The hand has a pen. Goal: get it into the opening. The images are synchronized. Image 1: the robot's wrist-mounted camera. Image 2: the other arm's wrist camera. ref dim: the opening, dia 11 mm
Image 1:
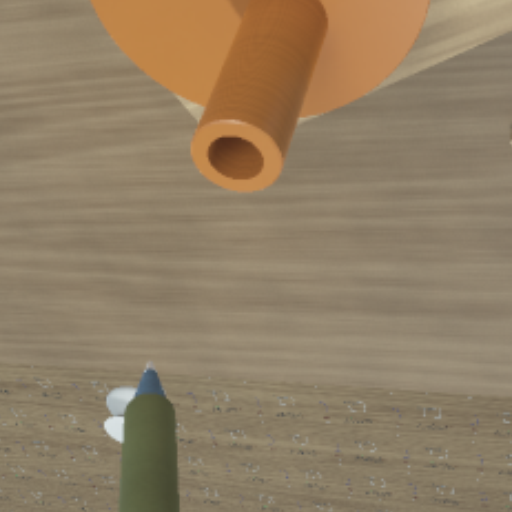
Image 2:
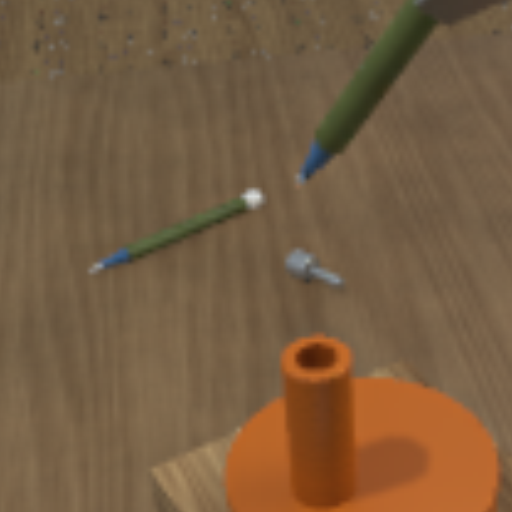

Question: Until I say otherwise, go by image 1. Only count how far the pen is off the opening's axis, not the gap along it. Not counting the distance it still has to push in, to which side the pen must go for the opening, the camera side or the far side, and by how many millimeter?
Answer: To the camera side, 3 mm.
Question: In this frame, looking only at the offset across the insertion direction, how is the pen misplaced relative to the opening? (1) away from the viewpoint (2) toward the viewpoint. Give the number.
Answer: 1
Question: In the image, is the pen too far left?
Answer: Yes
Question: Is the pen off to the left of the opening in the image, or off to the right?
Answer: It's off to the left.
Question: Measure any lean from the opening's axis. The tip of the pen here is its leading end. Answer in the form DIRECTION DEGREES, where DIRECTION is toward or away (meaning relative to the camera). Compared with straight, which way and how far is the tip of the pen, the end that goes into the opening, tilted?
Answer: away 34
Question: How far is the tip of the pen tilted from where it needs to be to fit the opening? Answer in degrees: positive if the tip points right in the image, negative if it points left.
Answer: -9°
